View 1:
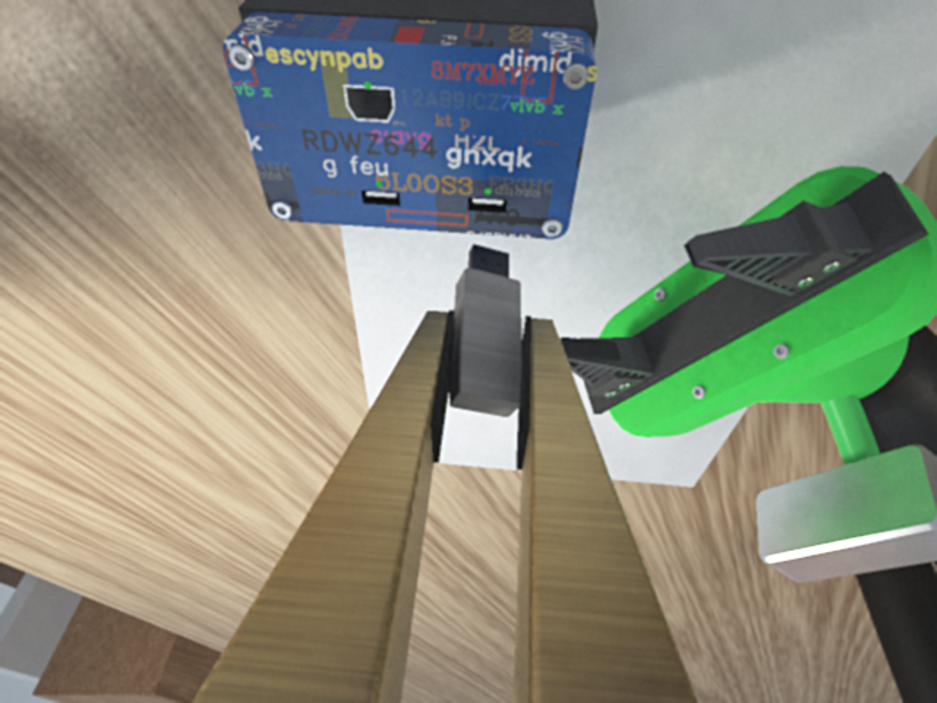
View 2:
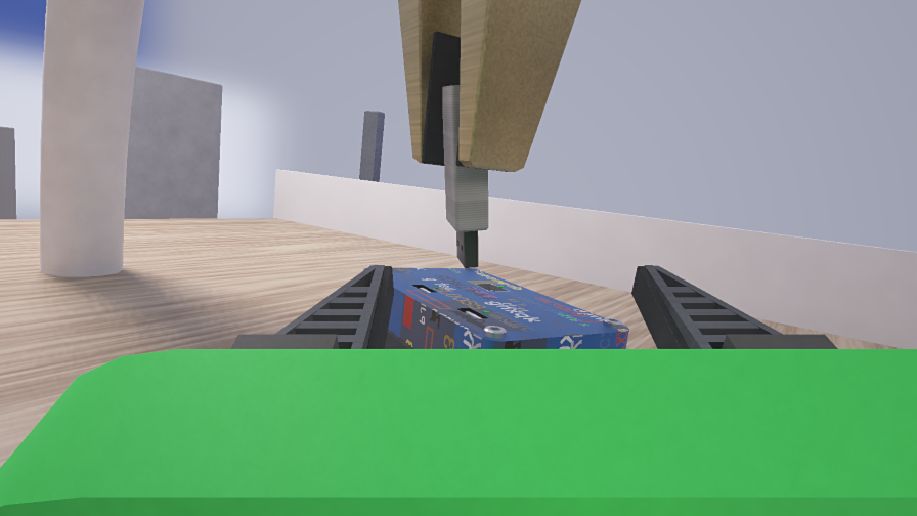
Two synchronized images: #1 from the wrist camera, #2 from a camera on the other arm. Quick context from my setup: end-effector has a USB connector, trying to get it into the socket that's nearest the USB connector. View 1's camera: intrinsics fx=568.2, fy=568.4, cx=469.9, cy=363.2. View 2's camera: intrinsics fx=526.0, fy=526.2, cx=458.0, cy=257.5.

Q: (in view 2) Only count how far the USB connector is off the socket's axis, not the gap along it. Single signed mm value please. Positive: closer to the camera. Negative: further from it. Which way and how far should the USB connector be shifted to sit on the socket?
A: -4.4
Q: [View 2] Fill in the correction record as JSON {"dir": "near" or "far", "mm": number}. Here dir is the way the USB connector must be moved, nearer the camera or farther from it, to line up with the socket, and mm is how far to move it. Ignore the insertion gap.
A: {"dir": "far", "mm": 4.4}
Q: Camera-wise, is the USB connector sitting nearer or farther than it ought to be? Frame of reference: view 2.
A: nearer
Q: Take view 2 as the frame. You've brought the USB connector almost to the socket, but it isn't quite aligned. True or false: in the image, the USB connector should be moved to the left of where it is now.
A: False
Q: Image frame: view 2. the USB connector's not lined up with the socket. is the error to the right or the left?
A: to the left
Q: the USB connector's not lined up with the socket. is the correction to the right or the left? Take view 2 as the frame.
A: to the right
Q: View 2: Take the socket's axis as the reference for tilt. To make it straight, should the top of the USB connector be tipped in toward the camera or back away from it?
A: It should be tipped 8 degrees back away from the camera.
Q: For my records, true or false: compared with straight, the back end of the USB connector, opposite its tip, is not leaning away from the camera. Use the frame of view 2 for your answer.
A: True
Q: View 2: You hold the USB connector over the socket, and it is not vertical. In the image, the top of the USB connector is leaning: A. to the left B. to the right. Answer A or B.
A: A
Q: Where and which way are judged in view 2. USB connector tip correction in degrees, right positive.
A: -7
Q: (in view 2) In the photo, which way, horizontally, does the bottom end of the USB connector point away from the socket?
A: Right
